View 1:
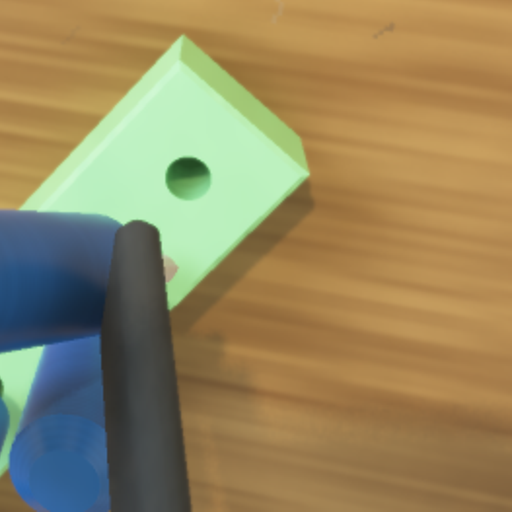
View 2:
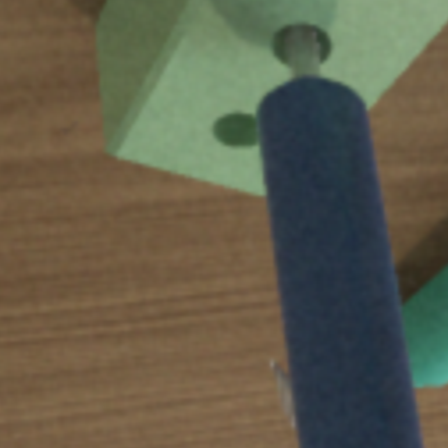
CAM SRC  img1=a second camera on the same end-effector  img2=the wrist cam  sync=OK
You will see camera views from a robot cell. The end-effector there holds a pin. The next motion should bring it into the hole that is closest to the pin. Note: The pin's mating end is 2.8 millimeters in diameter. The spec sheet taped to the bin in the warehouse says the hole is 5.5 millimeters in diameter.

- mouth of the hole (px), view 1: (188, 178)
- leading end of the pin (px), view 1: (177, 267)
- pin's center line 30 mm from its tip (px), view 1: (32, 277)
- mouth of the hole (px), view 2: (240, 130)
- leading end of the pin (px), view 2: (272, 361)
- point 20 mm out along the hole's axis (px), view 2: (262, 311)
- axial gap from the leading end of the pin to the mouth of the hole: 25.5 mm
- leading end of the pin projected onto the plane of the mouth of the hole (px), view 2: (243, 126)
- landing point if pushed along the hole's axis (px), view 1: (184, 182)

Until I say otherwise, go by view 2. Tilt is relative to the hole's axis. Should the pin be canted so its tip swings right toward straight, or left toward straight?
Right

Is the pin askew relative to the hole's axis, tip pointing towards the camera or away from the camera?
towards

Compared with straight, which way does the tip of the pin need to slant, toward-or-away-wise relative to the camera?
Away from the camera

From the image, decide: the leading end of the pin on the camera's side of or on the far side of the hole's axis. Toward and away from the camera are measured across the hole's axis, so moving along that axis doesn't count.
camera's side

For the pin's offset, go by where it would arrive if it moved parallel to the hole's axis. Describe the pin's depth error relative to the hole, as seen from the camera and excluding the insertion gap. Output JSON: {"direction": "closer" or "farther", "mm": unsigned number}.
{"direction": "closer", "mm": 0.6}

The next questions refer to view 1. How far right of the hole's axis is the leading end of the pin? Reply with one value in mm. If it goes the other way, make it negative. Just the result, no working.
-0.4
